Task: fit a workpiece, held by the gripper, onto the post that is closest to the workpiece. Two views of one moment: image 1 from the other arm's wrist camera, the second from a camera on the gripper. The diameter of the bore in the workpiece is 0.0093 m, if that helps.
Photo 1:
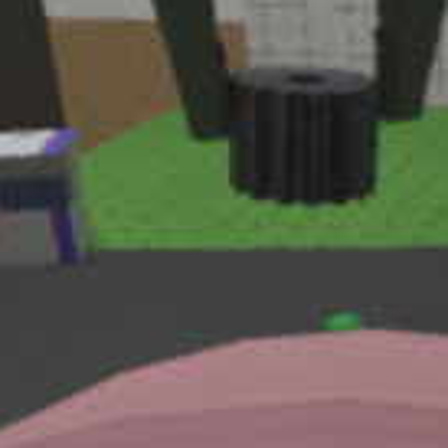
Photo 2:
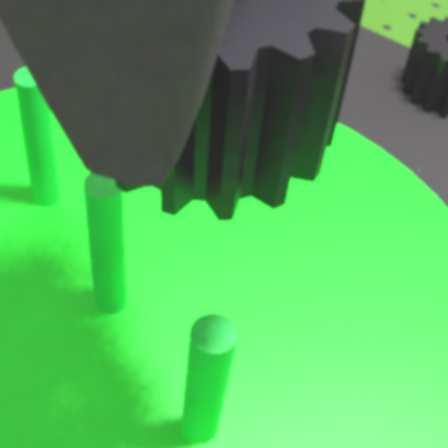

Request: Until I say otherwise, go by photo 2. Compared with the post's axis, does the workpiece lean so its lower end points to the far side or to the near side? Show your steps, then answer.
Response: Lower end at [210, 121]
10 mm back along its center line: [214, 62]
If it were straight, that would be at [216, 57]
The difference has a component of 4.2 px to the near side
At about 4.91 px/mm, that's 4.2 / 4.91 = 0.9 mm
Its back end leans asin(0.9 / 10) = 5° that way, so its lower end points to the far side
Final answer: Far side

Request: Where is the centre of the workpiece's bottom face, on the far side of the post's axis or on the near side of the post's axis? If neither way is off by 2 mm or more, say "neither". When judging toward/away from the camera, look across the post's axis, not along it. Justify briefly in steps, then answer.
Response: Photo 2: lower end at [210, 121], post at [213, 333]
Photo 1: lower end at [303, 186], post at [344, 322]
Let g be the gap along the axis, d the offset away from photo 2's camera, and s the offset to the right in photo 2
s ≈ -3.9 mm
In photo 2 it looks 26.5 mm out along the axis: 0.51 g + 0.86 d + 0.03 s = 26.5
In photo 1 it looks 29.6 mm out along the axis: 0.91 g - 0.18 d + 0.37 s = 29.6
Solving: g = 36.0 mm, d = 9.6 mm
Final answer: Far side

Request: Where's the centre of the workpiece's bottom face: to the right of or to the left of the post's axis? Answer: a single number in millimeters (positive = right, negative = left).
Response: -3.9
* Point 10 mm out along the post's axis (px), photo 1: [342, 282]
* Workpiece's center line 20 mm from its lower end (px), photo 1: [304, 91]
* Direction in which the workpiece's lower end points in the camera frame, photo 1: [-0.06, 0.89, 0.45]
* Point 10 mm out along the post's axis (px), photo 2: [219, 299]
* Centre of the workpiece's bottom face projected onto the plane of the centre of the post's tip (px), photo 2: [195, 281]
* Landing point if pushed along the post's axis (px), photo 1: [315, 337]
